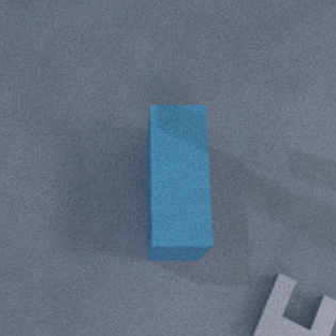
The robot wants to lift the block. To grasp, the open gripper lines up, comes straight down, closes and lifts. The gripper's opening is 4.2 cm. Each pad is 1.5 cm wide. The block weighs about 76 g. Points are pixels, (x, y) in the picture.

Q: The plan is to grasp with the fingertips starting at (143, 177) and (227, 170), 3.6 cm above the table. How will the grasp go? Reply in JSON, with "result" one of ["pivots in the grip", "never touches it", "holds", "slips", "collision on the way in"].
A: {"result": "holds"}
